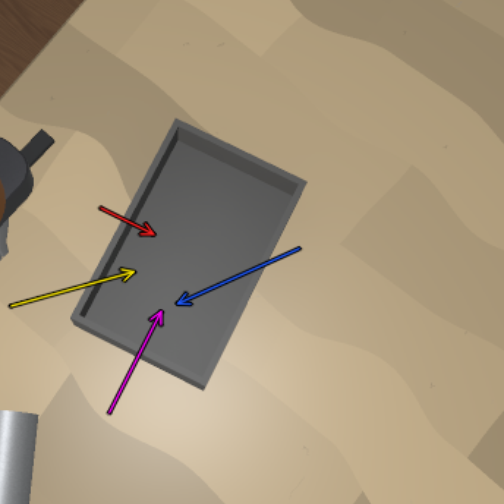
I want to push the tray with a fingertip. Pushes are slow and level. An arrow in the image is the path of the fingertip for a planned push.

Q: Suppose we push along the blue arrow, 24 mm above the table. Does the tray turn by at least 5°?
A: Yes
